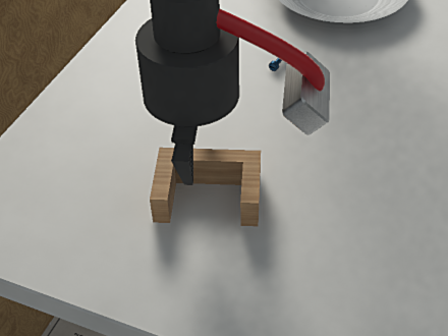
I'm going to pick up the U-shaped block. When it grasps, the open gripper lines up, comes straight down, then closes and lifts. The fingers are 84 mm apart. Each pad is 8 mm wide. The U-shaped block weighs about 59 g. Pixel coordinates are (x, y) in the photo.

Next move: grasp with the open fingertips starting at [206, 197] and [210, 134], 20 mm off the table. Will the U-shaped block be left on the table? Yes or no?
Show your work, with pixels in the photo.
Way in: clear.
The fingers overlap it by 12 mm from their tips.
Width at the pads: 15 mm
Once gripped, the pads press on it head-on.
Weight: about 59 g
Center of mass: [208, 179], 17 mm horizontally from the middle of where it's gripped
The pads can hold that.
Answer: No
